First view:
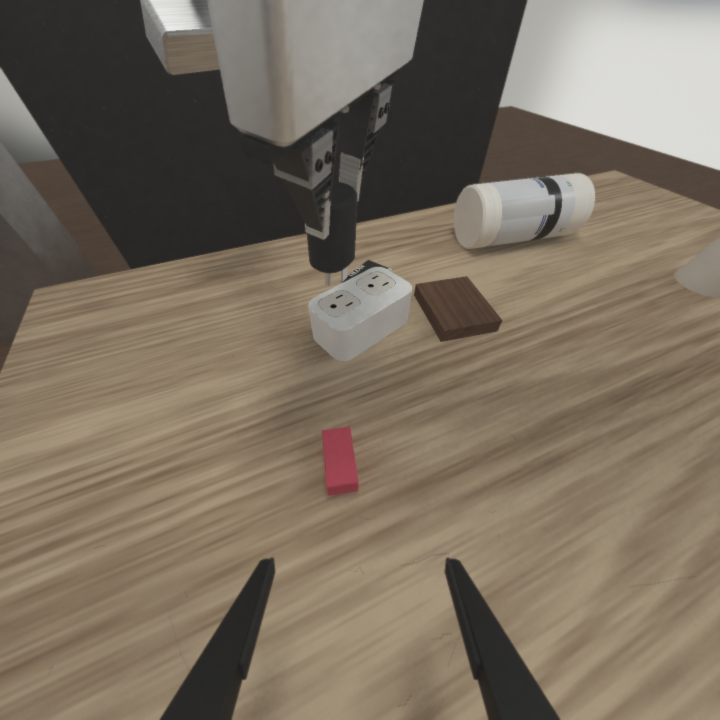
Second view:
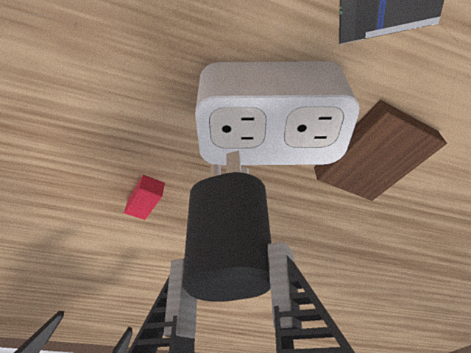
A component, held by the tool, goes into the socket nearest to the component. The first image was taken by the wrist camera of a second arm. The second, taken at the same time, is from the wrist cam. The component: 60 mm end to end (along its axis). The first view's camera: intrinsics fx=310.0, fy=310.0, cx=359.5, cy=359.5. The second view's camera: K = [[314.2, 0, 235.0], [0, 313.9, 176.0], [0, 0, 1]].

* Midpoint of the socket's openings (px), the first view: [339, 303]
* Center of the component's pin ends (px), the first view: [332, 279]
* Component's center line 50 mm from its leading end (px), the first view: [331, 210]
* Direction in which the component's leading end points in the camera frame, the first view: [-0.05, 0.62, 0.78]
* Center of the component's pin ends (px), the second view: [227, 163]
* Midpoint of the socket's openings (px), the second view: [237, 129]
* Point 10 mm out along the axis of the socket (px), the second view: [238, 141]
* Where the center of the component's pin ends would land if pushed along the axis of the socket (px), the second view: [227, 131]
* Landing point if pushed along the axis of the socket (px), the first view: [335, 306]
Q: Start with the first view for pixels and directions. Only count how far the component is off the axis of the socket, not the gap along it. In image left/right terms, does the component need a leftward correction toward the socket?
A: No
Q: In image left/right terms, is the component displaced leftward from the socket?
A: Yes
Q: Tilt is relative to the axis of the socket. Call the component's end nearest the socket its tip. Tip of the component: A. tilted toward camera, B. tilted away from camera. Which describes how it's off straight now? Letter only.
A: B
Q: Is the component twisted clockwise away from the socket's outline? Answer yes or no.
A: No
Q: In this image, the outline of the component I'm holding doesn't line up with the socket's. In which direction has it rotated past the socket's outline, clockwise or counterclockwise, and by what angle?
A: Counterclockwise, 18.8°.
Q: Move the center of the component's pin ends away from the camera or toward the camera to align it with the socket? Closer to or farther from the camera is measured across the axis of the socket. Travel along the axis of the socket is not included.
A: Away
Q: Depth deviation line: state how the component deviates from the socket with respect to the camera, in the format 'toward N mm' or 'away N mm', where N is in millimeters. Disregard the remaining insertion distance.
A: toward 4.3 mm
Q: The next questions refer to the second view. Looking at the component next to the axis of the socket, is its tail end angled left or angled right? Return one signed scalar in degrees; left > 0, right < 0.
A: -0.8
